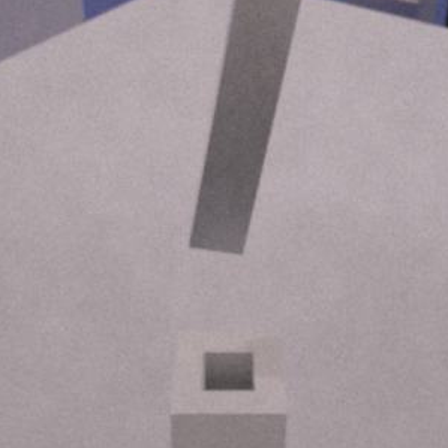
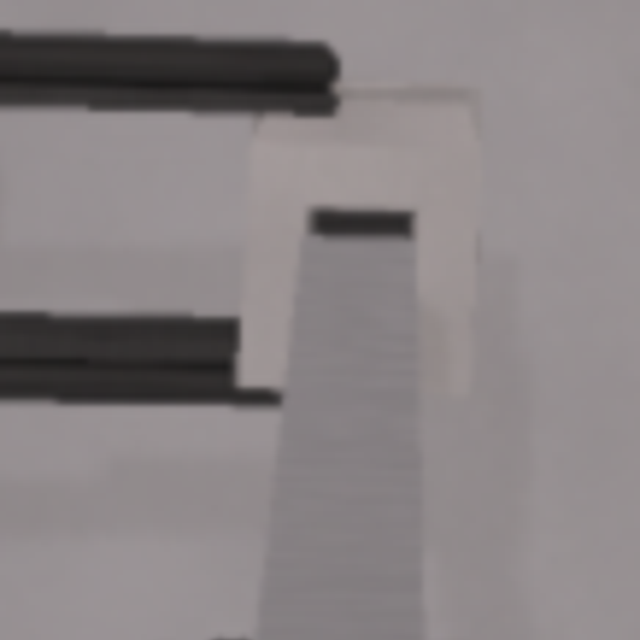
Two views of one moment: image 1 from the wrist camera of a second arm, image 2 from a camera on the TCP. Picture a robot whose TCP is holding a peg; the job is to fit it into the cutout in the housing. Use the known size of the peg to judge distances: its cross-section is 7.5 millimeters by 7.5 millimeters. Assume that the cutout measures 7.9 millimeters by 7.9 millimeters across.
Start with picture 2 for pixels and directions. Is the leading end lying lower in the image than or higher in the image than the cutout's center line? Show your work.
Leading end at (356, 296), cutout at (360, 267)
Gap along the axis ≈ 25.6 mm
Pushed straight in, it lands at (360, 239)
Its miss has a component of 27.9 px up in the image
Scale that way ≈ 14.32 px/mm
Offset = 27.9 / 14.32 = 1.9 mm
Final answer: higher
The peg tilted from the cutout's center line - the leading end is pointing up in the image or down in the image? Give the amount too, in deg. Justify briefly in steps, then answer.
Leading end at (356, 296)
30 mm back along its center line: (347, 490)
If it were straight, that would be at (350, 388)
The difference has a component of 104.0 px down in the image
At about 19.97 px/mm, that's 104.0 / 19.97 = 5.2 mm
Its tail end leans asin(5.2 / 30) = 10° that way, so its leading end points up in the image
Final answer: 10° up
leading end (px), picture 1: (216, 235)
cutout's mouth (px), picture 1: (229, 369)
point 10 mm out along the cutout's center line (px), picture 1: (229, 319)
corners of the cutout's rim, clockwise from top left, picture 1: (205, 350), (253, 350), (254, 388), (203, 388)
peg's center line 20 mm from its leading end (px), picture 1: (242, 110)
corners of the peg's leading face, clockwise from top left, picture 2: (301, 235), (417, 239), (411, 357), (295, 354)
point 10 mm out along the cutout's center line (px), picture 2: (358, 289)
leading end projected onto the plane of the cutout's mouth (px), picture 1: (216, 369)
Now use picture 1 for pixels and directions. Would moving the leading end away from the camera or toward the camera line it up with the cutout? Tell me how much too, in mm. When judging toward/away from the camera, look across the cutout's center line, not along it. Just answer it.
0.1 mm away
